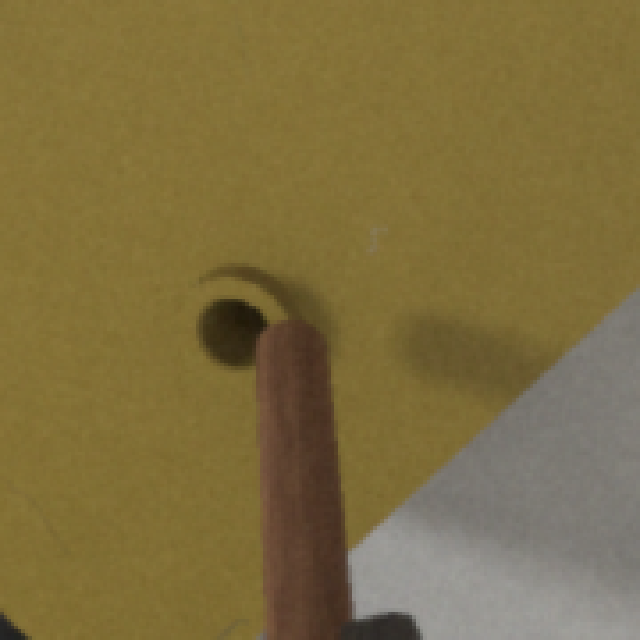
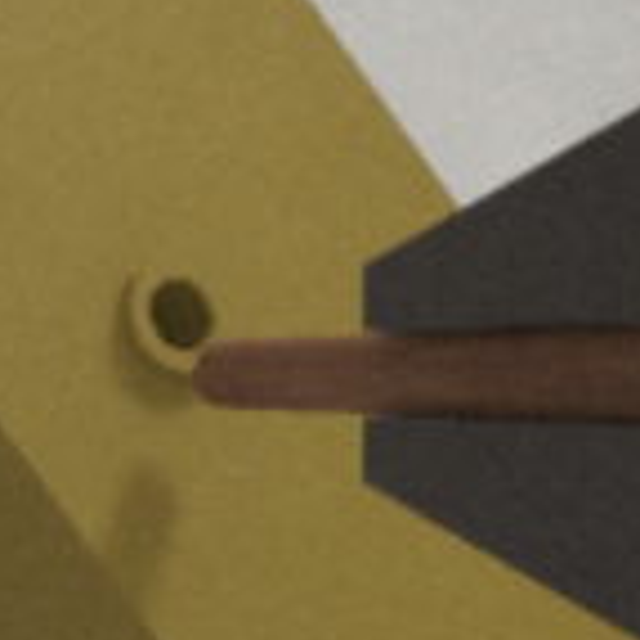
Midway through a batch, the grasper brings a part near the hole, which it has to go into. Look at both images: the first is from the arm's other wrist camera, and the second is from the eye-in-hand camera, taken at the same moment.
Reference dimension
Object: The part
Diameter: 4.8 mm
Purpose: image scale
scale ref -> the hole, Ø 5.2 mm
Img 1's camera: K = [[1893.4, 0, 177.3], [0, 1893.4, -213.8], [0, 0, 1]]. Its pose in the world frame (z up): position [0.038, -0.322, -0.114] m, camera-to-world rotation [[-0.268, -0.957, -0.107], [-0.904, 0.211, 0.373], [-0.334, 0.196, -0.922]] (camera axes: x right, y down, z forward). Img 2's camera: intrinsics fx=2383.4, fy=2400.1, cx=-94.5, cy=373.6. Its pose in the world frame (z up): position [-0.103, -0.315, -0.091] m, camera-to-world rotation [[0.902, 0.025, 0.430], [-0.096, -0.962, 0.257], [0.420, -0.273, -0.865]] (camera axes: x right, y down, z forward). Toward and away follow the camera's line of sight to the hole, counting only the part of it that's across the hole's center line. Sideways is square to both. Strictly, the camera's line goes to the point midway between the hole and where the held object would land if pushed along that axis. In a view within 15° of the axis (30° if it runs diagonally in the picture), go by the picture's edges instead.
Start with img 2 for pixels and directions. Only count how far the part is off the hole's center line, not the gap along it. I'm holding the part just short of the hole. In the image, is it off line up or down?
down

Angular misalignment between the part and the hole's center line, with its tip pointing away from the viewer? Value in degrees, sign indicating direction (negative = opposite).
17

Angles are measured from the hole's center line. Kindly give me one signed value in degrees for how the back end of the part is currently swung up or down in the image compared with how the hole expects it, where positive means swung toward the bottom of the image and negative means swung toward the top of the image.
+9°

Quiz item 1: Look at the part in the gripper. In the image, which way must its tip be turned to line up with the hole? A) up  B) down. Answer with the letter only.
B

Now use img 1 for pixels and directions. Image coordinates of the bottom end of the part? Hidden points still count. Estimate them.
(291, 348)

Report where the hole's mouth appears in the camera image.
(235, 335)

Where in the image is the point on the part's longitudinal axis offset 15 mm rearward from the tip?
(301, 502)

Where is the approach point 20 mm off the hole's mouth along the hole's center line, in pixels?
(130, 493)

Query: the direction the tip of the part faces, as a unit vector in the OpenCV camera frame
[0.02, -0.31, 0.95]

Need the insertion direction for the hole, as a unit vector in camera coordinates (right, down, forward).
[0.33, -0.20, 0.92]

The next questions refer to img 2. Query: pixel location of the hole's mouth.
(182, 315)

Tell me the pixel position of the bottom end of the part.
(224, 374)

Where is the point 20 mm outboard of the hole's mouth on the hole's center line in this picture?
(346, 221)

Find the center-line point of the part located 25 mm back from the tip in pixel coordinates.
(384, 374)

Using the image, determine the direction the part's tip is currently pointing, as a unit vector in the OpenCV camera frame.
[-0.25, 0.00, 0.97]

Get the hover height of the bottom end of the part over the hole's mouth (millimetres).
3.7

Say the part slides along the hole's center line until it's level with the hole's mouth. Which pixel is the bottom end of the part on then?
(196, 388)

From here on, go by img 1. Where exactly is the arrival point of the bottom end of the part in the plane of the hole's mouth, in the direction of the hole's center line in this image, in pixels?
(306, 322)
